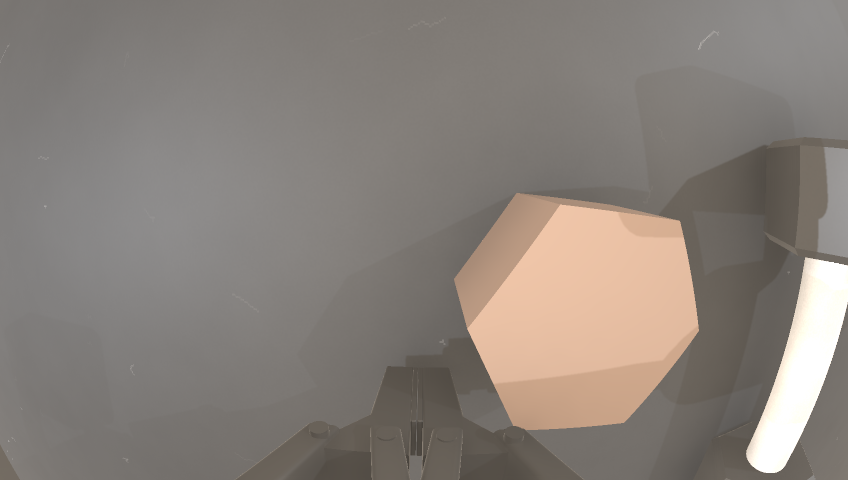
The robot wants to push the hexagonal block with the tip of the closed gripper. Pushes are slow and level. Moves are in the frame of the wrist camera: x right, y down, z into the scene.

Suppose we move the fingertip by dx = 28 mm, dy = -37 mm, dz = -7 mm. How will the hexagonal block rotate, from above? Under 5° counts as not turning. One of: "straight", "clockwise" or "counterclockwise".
clockwise

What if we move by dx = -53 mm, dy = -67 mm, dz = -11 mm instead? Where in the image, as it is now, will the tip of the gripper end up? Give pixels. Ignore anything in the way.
[237, 164]
